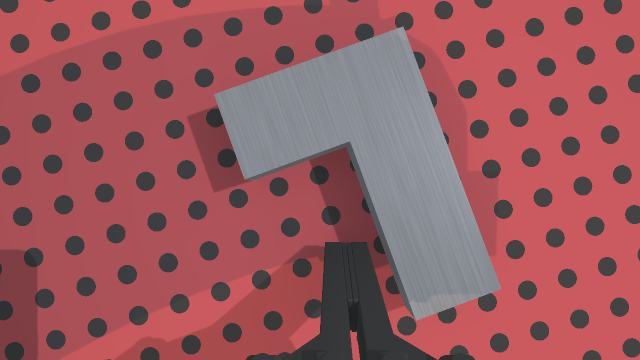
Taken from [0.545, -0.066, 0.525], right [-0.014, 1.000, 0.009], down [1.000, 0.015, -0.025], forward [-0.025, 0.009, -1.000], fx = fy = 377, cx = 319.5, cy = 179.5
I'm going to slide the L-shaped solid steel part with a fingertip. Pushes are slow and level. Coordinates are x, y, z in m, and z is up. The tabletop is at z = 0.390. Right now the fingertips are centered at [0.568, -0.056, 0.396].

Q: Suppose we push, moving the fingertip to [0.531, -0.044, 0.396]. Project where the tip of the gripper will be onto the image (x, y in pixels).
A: [382, 149]

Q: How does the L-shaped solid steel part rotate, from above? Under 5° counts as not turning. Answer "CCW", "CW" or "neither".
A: CCW
